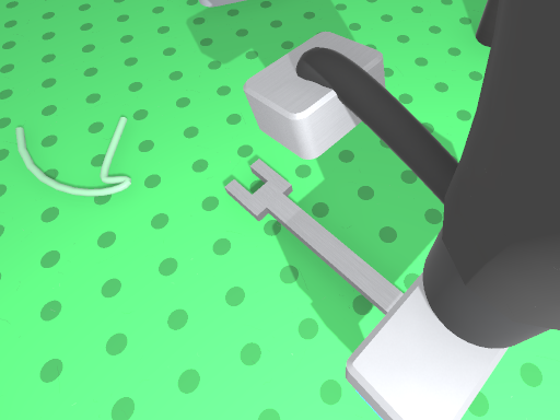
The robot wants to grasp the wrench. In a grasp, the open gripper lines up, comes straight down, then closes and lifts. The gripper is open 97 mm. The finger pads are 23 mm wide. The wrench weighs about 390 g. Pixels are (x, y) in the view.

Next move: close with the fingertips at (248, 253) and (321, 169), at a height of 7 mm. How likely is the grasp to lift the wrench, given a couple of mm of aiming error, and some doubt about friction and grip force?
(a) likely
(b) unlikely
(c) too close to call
c
